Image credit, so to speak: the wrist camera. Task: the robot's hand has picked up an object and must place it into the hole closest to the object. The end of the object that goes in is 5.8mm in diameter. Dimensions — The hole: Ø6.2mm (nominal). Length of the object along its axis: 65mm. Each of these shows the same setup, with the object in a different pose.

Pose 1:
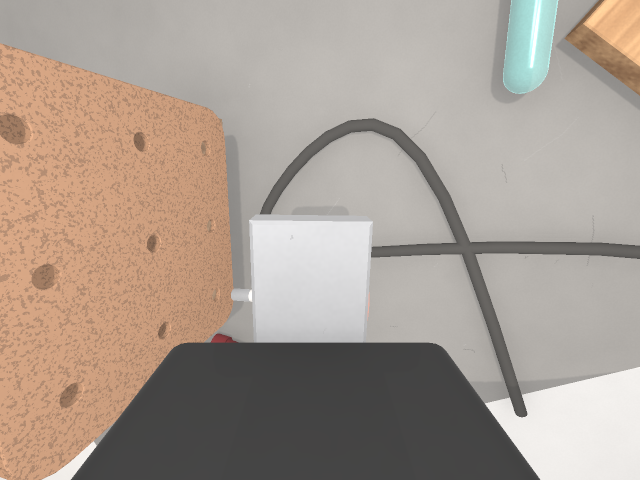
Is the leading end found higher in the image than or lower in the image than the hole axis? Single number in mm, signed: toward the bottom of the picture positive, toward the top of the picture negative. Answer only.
-1

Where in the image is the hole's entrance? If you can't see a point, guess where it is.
(216, 294)

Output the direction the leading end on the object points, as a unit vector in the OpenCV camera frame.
[-0.96, 0.00, 0.29]

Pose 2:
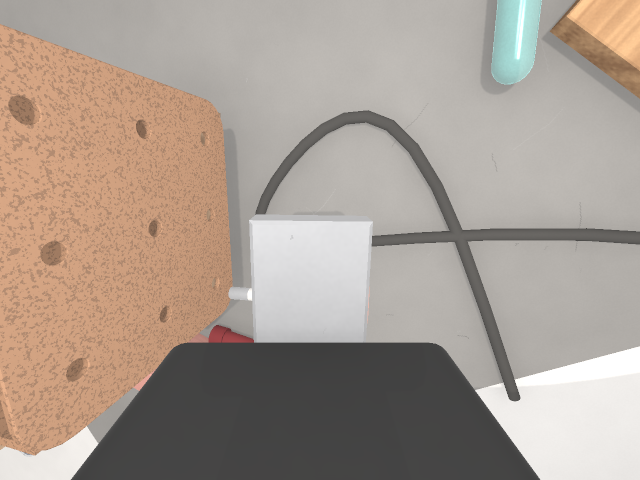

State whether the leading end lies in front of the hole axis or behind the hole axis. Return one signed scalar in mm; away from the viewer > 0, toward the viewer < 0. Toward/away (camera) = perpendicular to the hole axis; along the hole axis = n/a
-5

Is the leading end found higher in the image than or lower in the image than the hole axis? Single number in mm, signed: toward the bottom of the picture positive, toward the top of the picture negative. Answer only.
4

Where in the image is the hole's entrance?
(215, 283)

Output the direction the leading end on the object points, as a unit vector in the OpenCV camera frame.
[-0.98, -0.04, 0.21]

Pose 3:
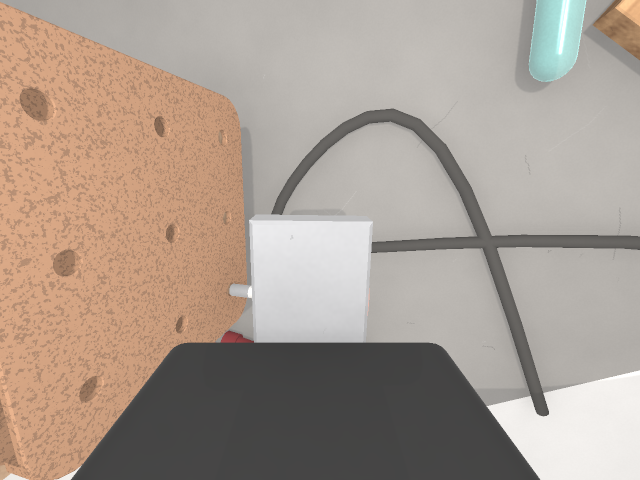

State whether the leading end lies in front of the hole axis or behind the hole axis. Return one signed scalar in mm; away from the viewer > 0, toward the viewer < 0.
0

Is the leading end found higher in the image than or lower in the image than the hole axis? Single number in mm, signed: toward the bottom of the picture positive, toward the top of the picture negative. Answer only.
0

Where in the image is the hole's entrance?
(231, 289)

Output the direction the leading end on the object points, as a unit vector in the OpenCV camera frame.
[-0.97, -0.07, 0.24]

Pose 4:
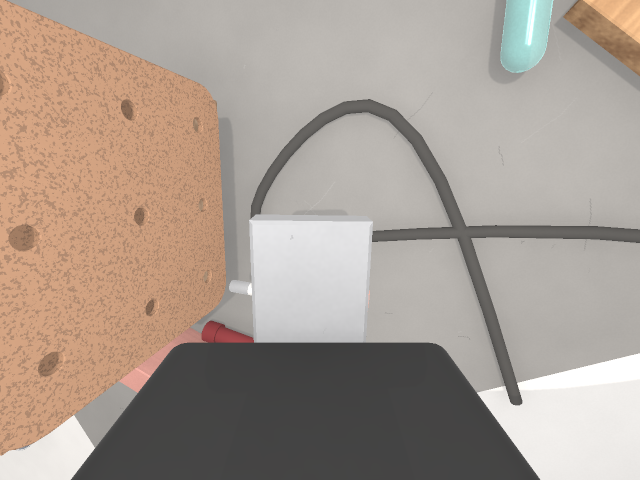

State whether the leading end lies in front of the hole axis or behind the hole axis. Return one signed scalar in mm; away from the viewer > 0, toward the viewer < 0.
1

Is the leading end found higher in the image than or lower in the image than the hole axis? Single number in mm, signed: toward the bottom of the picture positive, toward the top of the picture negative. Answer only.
3

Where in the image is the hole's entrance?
(207, 276)

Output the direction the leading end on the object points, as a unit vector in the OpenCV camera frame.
[-0.97, -0.12, 0.22]

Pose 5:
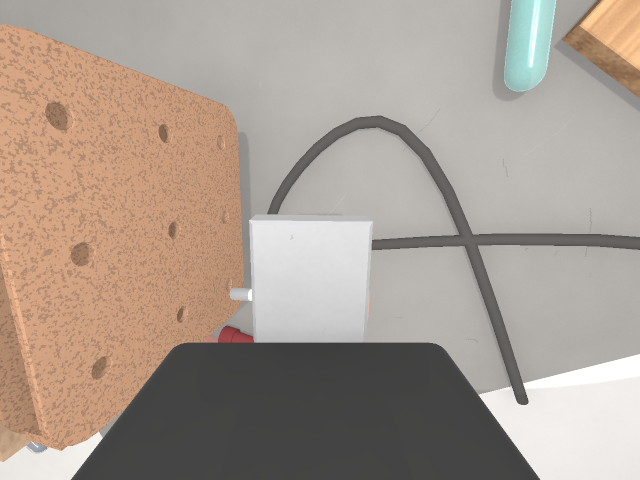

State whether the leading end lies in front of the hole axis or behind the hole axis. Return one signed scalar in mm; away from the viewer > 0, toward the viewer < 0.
-7

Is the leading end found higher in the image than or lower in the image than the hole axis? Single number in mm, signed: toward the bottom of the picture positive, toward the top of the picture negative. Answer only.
4

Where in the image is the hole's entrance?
(228, 284)

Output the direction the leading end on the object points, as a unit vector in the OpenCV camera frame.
[-0.97, -0.02, 0.25]

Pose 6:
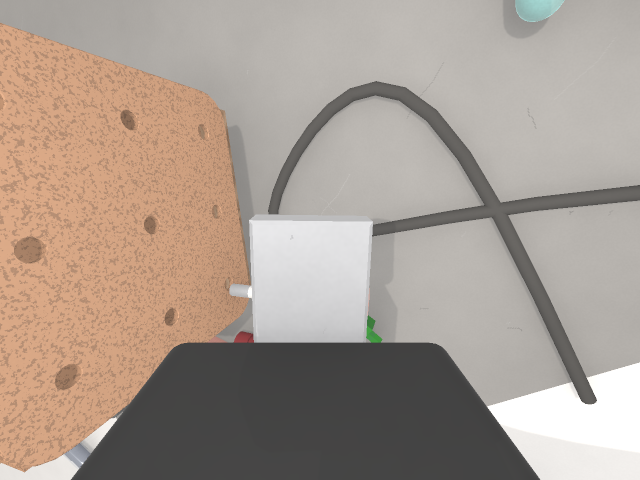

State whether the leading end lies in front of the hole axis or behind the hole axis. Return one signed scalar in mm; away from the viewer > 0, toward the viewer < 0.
2

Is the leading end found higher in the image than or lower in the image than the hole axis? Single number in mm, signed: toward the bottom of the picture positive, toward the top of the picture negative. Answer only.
3

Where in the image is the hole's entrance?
(229, 284)

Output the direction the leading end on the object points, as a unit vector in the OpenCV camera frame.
[-0.97, -0.07, 0.24]

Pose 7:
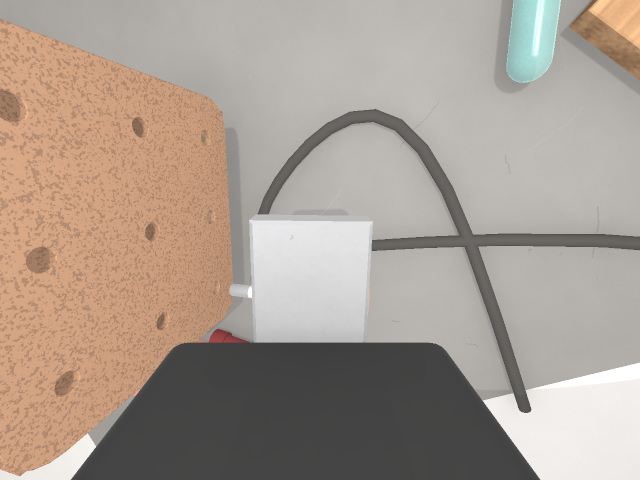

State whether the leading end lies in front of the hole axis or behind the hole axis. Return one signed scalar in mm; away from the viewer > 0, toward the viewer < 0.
0

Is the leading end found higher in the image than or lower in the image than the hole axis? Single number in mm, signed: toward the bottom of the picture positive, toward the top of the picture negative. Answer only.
0

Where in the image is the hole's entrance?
(215, 287)

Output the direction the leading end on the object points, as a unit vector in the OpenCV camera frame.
[-0.97, -0.07, 0.24]

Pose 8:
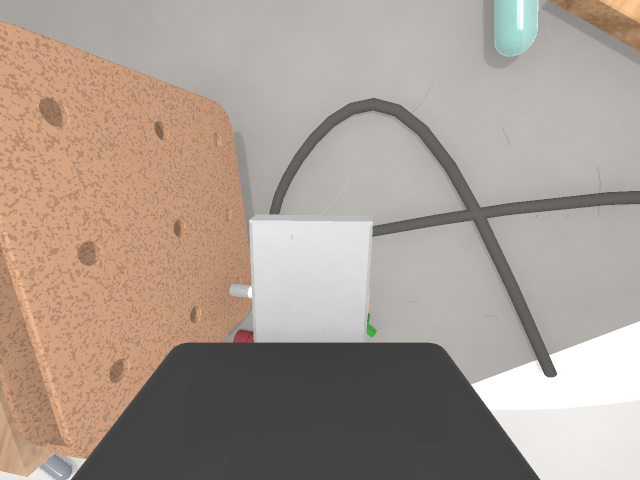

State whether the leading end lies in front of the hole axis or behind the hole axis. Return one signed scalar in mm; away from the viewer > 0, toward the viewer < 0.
-7

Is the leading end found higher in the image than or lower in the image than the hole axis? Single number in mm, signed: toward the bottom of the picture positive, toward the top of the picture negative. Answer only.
3

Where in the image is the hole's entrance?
(238, 283)

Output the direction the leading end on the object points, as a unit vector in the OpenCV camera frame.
[-0.97, -0.07, 0.24]
